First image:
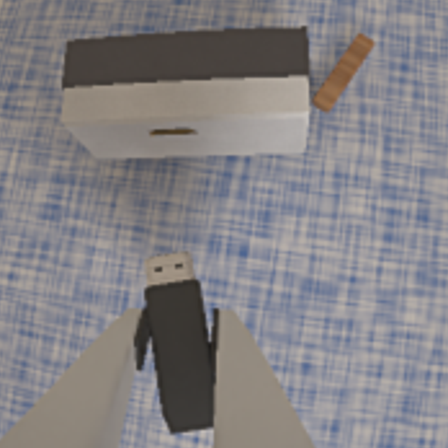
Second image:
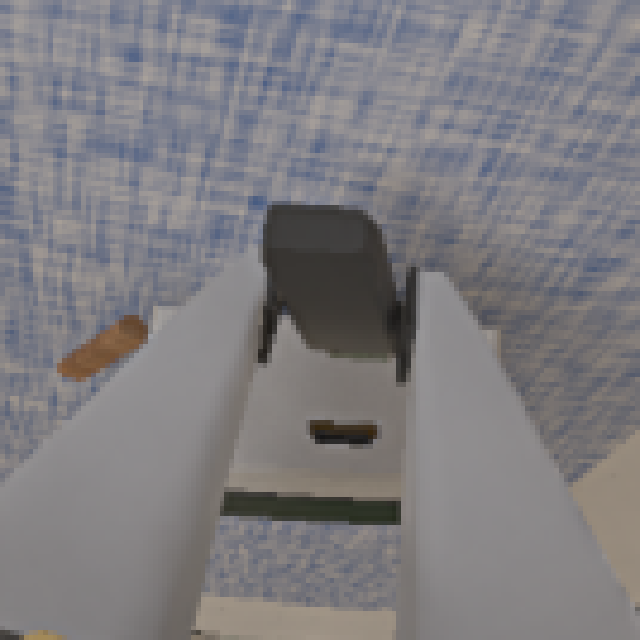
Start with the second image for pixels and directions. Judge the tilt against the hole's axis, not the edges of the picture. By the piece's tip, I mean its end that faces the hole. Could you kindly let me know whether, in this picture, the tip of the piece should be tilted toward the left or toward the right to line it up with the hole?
The tip should be tilted toward the left.
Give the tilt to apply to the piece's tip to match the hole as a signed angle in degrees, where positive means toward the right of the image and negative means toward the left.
-10°
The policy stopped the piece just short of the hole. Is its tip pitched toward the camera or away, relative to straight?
Its tip is pitched away from the camera.
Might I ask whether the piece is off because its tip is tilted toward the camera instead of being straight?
No
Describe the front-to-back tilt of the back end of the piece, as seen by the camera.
Leaning toward the camera
